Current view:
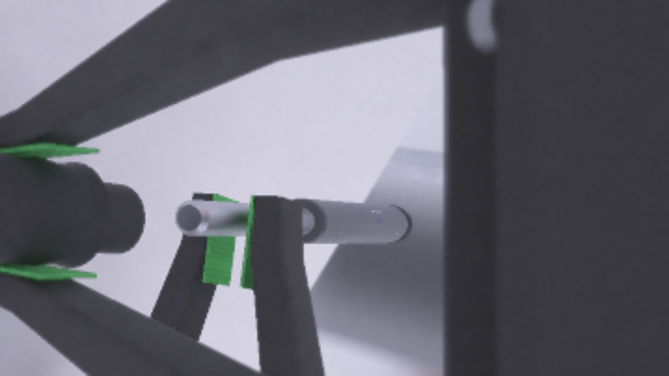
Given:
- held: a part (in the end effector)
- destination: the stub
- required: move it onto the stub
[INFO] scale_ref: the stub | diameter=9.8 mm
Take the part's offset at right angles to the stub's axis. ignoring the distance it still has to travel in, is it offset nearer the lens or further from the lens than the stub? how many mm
further from the lens, 7.1 mm

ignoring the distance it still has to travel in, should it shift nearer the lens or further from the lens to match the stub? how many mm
nearer the lens, 7.1 mm

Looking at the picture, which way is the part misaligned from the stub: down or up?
Down

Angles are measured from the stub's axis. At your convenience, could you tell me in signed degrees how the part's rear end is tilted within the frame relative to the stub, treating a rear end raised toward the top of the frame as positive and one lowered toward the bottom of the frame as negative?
+3°

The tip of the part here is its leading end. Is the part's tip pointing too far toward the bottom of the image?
Yes

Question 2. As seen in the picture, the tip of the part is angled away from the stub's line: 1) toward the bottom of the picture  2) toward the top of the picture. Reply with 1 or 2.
1

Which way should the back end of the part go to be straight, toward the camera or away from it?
Toward the camera, by 7°.
